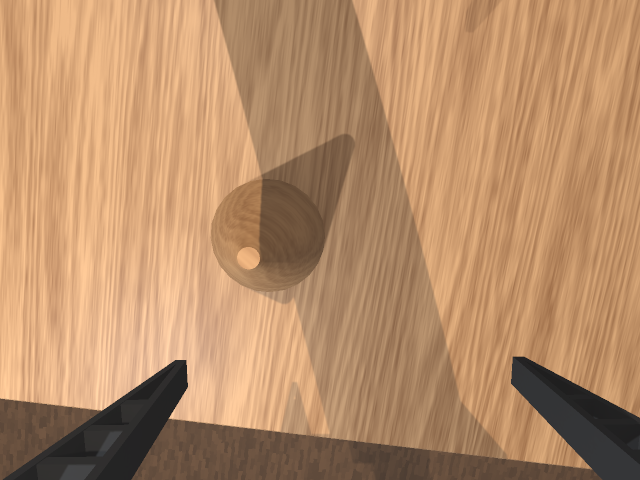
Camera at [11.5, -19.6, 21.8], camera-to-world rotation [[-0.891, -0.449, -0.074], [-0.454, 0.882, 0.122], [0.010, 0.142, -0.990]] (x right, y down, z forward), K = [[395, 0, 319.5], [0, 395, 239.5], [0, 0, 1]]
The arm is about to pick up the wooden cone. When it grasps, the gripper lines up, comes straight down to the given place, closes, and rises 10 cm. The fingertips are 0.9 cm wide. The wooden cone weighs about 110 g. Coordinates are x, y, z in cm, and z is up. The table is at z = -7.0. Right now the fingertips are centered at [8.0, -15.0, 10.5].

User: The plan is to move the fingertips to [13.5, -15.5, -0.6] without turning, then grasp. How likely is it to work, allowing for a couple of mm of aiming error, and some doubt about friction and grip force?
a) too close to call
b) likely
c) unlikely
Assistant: a

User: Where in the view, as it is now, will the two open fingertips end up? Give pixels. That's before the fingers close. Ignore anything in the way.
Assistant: [165, 233] and [339, 231]
